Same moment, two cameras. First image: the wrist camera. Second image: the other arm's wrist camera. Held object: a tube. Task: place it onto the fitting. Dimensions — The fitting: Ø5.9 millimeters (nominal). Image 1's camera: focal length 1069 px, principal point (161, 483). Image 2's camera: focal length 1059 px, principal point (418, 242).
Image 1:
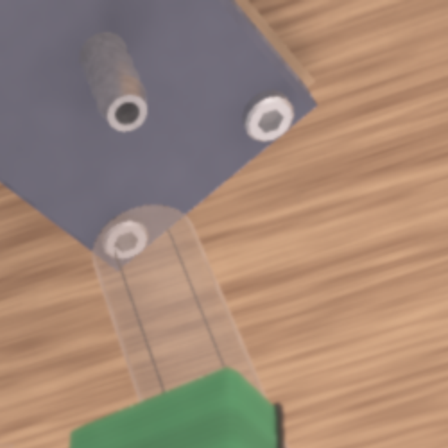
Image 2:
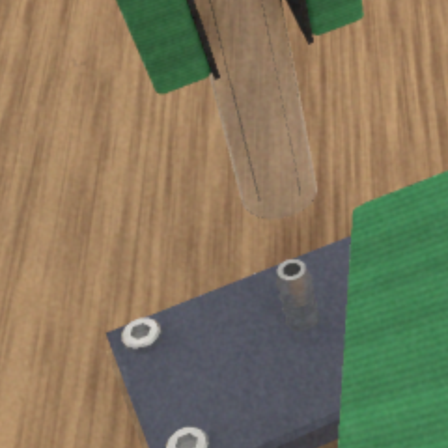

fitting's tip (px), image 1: (127, 113)
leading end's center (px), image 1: (143, 246)
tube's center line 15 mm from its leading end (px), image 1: (182, 347)
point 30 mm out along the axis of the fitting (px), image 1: (200, 290)
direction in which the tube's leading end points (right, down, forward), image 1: [-0.26, -0.78, 0.58]
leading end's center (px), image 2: (279, 194)
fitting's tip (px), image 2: (291, 269)
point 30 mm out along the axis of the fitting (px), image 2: (258, 125)
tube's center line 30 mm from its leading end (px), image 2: (240, 20)
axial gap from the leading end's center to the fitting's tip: 19.8 mm
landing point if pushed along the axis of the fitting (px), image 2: (299, 285)
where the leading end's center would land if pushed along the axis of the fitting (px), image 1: (101, 135)
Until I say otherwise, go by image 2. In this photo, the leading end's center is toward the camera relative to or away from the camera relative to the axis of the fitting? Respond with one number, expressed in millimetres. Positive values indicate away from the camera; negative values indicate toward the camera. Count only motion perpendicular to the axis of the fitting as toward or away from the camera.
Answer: -3.8
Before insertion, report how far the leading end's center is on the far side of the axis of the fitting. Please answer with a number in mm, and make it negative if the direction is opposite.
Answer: -3.8
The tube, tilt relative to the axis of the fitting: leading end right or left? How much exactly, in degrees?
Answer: 0°
